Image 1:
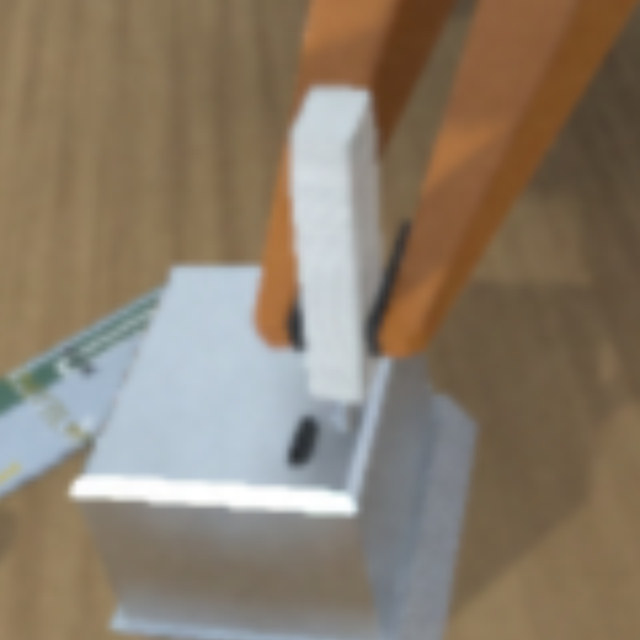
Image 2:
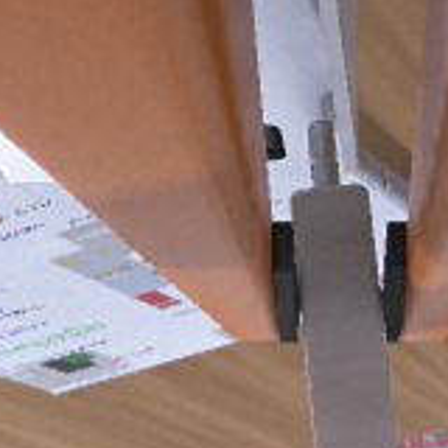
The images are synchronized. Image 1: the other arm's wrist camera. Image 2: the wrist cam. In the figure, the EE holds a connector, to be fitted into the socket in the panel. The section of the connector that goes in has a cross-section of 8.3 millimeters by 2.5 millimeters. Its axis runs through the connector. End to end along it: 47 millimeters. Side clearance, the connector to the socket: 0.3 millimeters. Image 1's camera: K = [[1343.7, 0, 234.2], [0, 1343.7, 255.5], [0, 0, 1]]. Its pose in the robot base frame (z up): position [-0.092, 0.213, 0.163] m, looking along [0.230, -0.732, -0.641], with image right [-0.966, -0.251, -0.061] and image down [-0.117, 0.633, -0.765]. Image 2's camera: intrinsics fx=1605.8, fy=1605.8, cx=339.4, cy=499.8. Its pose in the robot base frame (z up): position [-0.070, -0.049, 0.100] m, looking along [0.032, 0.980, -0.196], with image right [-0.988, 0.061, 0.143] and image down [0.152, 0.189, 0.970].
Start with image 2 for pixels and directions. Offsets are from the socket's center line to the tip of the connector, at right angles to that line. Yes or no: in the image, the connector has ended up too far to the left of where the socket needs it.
No

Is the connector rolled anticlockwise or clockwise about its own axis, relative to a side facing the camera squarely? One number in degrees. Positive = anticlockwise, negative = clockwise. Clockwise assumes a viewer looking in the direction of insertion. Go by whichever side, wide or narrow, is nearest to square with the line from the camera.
-1.9

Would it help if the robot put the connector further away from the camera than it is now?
Yes

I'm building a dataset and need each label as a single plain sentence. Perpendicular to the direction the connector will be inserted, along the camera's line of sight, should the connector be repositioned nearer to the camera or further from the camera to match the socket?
It should be repositioned further from the camera.

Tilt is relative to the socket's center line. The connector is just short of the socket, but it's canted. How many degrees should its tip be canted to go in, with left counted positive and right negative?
-6.2°

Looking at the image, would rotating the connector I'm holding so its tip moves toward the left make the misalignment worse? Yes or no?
Yes

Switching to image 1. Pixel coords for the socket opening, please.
[303, 441]

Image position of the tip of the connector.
[350, 409]

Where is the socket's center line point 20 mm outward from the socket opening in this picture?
[275, 326]

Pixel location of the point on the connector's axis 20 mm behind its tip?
[343, 296]

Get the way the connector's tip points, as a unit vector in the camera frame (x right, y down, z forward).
[0.10, 0.76, 0.65]

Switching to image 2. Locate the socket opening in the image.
[267, 142]

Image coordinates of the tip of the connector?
[320, 136]

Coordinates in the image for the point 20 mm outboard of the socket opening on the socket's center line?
[266, 337]

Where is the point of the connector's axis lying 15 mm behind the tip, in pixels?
[337, 286]

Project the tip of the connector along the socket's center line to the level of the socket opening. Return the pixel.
[320, 122]

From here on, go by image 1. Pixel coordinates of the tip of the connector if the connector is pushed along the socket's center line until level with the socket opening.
[352, 418]

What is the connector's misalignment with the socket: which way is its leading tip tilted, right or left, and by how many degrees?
Left, 5.4 degrees

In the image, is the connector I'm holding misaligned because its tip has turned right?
No
